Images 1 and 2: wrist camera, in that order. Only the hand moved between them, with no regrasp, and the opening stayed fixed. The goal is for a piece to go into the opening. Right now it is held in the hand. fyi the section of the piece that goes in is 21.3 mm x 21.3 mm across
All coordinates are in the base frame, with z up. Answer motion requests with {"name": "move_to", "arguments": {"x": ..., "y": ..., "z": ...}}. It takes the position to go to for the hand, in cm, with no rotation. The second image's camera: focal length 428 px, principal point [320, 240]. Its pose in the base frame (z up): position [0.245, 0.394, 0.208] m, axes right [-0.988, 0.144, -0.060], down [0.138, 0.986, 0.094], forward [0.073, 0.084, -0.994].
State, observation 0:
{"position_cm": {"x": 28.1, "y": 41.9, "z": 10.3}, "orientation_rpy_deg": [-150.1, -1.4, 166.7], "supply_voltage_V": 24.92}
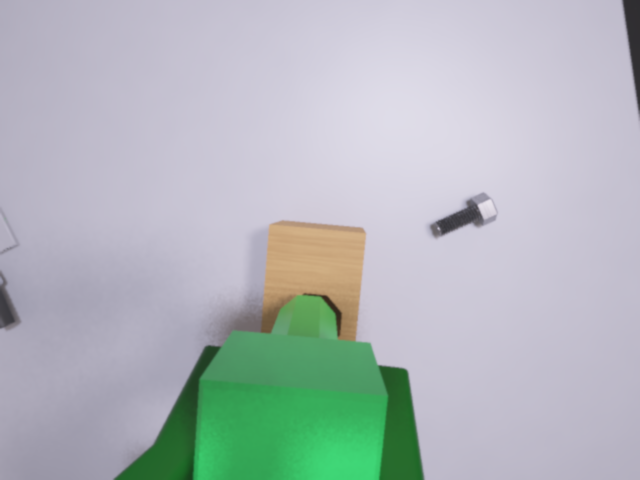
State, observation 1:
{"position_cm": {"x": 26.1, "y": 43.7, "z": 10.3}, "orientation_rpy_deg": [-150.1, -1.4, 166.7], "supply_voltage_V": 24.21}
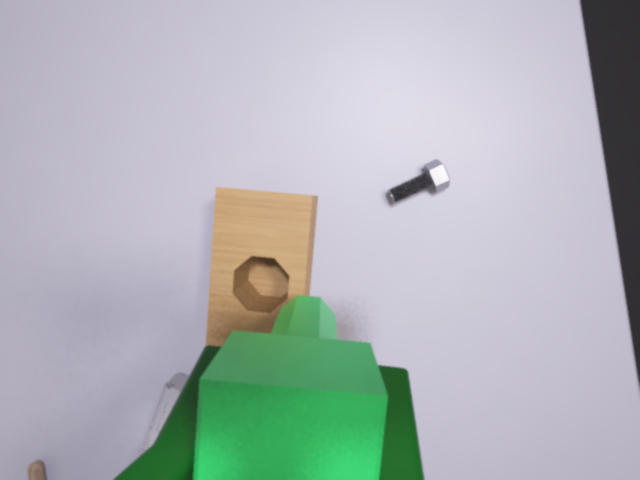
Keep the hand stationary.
{"name": "move_to", "arguments": {"x": 26.1, "y": 43.7, "z": 10.3}}
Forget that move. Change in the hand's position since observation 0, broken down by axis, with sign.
{"x": -2.0, "y": 1.8, "z": 0.0}
